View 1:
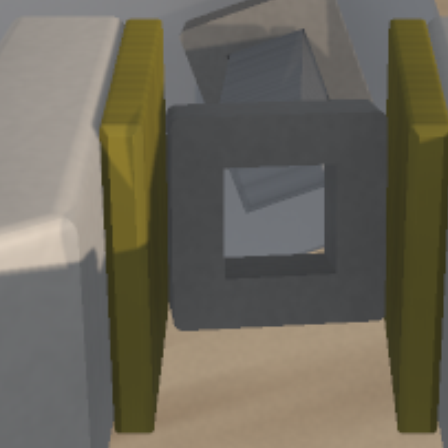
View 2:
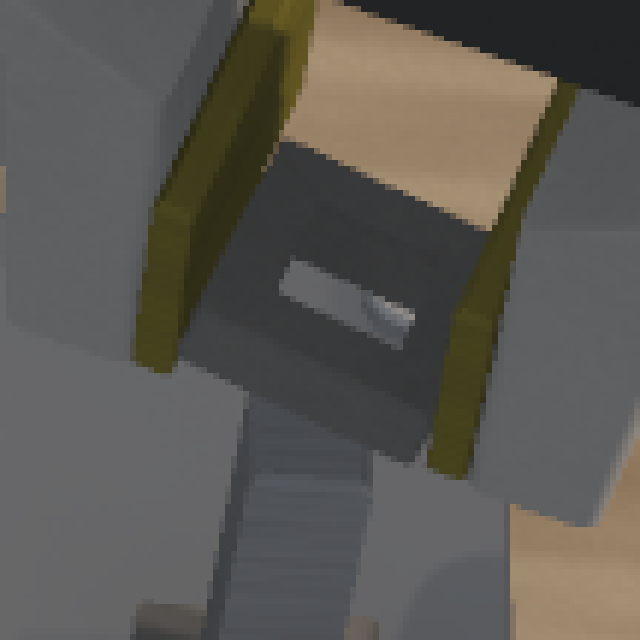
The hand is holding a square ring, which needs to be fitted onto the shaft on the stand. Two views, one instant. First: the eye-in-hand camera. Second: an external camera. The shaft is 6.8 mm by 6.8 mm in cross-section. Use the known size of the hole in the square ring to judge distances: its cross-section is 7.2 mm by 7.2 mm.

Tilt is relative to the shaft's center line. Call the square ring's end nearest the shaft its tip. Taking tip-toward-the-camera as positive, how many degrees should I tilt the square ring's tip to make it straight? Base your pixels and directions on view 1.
4 degrees

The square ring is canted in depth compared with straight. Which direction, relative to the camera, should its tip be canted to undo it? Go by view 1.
Toward the camera

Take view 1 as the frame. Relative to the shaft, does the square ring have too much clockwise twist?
Yes.

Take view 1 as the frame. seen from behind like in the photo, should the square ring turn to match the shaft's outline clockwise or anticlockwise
anticlockwise

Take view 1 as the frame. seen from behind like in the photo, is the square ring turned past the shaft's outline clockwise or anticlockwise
clockwise

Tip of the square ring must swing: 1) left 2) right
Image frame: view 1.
2

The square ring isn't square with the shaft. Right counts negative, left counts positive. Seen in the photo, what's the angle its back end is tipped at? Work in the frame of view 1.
-9°
